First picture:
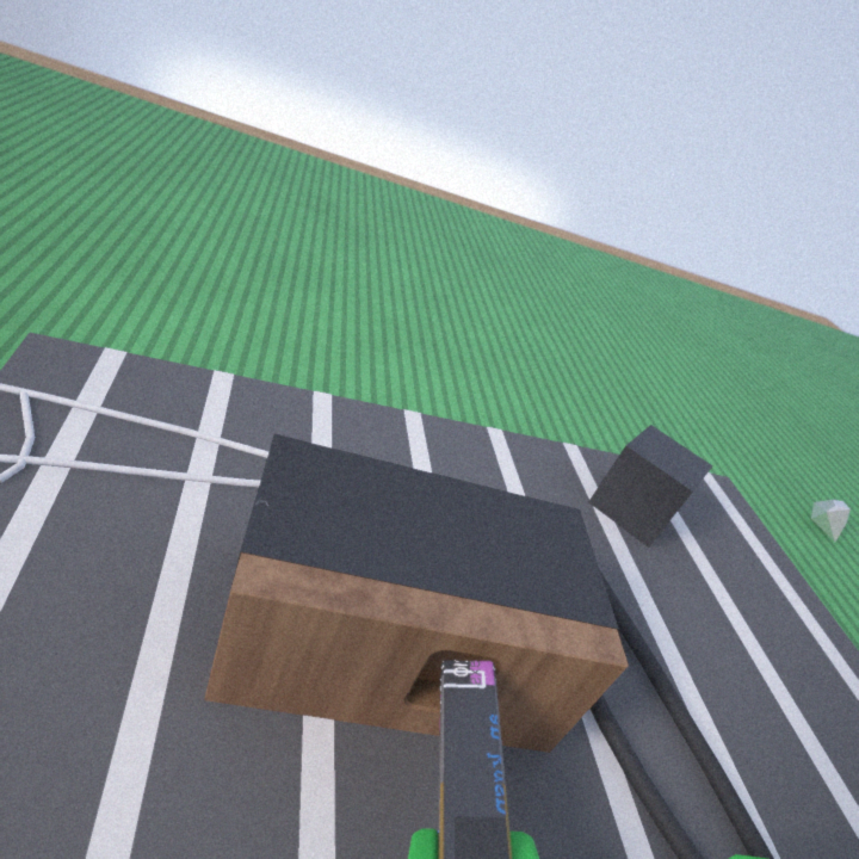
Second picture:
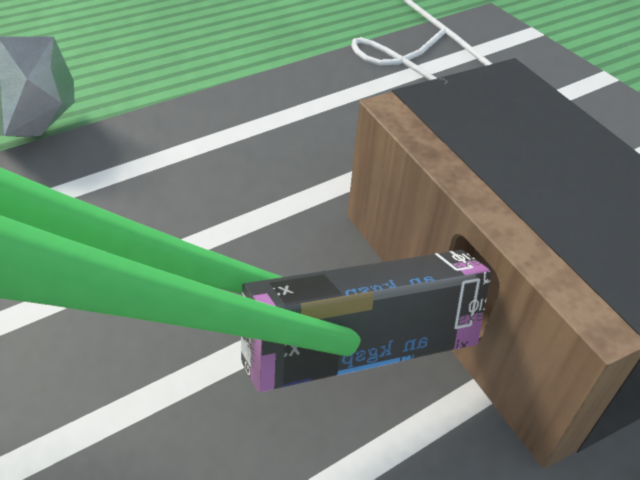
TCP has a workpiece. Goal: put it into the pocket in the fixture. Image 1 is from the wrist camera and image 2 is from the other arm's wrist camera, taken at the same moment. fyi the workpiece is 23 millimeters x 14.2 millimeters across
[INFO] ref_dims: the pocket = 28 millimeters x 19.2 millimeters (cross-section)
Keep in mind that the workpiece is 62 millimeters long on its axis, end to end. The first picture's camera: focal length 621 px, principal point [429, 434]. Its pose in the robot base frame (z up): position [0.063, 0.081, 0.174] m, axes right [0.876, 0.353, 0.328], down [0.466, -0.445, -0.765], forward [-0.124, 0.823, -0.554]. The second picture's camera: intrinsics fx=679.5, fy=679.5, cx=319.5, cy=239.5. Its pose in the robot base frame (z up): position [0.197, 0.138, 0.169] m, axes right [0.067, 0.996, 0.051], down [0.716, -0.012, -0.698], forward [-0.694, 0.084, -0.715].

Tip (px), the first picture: [466, 691]
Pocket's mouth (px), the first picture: [451, 684]
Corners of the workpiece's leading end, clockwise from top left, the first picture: [441, 659], [495, 661], [490, 721], [439, 719]
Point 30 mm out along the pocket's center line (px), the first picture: [458, 800]
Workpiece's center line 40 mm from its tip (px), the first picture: [472, 842]
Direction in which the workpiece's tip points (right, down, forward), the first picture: [0.02, -0.44, 0.90]
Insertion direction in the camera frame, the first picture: [-0.03, -0.59, 0.80]
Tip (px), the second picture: [468, 297]
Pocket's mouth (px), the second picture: [466, 289]
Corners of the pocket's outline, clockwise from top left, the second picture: [456, 230], [500, 279], [476, 344], [438, 297]
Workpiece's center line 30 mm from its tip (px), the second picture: [370, 315]
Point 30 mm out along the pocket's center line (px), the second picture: [373, 326]
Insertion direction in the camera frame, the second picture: [0.89, -0.30, 0.36]
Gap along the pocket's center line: 2.4 mm
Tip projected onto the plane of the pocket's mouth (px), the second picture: [475, 294]
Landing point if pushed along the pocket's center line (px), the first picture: [465, 683]
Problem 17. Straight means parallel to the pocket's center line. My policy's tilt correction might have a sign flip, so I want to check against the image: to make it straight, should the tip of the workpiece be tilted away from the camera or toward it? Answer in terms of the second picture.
The tip should be tilted toward the camera.
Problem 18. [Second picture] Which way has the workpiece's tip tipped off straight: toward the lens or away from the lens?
Away from the lens, by 4.2°.
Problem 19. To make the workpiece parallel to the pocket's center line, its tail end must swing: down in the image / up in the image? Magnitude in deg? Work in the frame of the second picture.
Down, 9.7 deg
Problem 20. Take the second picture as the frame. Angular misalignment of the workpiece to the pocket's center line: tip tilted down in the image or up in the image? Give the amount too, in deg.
Down, 9.7 deg
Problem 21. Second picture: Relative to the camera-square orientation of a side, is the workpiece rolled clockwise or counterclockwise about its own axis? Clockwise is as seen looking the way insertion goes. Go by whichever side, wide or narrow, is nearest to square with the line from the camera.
Clockwise
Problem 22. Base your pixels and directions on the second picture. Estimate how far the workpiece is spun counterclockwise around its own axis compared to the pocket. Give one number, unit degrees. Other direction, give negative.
18.5
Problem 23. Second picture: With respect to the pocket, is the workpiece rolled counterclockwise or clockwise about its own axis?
Counterclockwise
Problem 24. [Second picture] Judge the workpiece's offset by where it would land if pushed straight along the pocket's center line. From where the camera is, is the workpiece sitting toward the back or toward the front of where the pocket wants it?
front
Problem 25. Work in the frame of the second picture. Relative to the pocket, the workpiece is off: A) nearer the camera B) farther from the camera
A
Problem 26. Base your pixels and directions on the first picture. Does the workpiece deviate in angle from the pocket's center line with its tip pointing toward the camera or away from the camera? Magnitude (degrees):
Away, 10.3 deg
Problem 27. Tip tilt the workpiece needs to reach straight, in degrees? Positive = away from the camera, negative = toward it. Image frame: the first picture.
-10.3°
